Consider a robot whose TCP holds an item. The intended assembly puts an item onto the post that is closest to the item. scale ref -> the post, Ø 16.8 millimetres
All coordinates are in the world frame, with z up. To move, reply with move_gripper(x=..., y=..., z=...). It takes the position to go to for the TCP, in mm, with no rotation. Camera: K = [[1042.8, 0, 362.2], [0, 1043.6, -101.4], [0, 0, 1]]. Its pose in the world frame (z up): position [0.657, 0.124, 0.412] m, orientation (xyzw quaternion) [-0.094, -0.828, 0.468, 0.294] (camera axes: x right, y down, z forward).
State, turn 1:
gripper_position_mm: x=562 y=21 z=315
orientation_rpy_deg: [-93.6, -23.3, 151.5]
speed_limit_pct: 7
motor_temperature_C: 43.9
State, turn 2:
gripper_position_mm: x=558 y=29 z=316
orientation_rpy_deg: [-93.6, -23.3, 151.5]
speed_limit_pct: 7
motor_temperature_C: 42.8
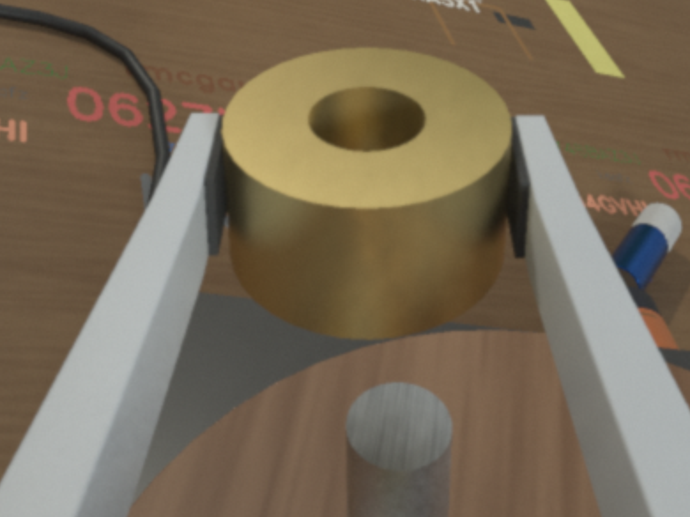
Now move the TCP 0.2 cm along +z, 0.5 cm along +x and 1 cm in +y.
move_gripper(x=563, y=39, z=318)

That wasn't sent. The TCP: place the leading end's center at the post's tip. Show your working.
Now at x=558 y=29 z=316
Move by x=-9 y=17 z=-24
x: 558 - 9 = 549
y: 29 + 17 = 46
z: 316 - 24 = 292
Answer: move_gripper(x=549, y=46, z=292)
